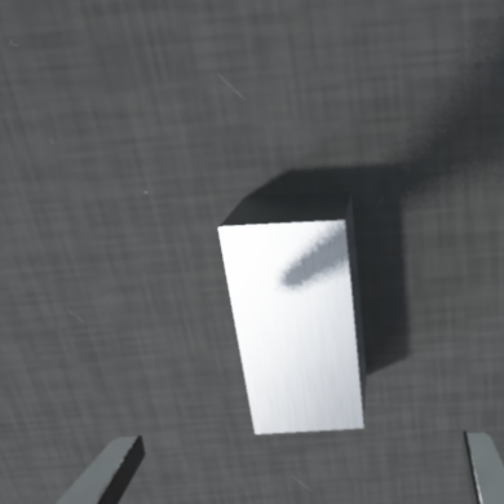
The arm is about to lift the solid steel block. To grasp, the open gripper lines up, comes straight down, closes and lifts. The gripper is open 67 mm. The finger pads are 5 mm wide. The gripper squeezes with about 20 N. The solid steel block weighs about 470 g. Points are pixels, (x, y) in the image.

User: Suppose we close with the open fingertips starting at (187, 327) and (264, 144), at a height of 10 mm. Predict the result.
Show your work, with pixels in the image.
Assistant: Way in: clear.
The fingers overlap it by 15 mm from their tips.
They meet a corner or a slope.
That's too steep for friction to hold.
Answer: It slips out as the fingers close.
